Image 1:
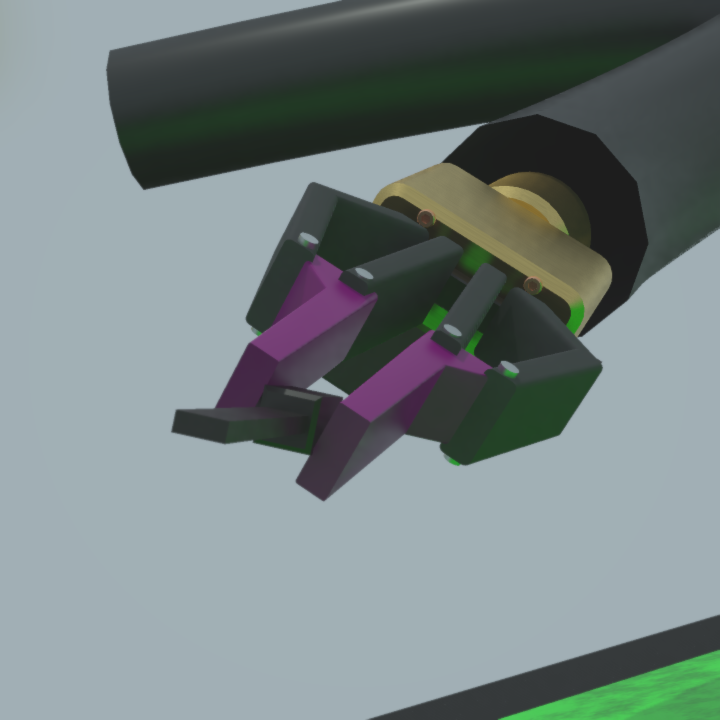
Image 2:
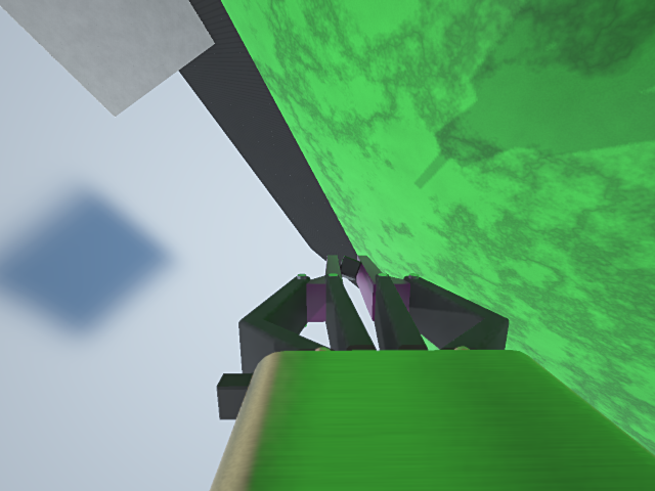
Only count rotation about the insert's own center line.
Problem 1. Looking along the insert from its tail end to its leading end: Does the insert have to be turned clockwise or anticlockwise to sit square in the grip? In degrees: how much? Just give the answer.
Anticlockwise, 21°
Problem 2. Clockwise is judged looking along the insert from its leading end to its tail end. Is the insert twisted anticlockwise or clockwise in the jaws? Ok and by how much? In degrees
Anticlockwise, 21°
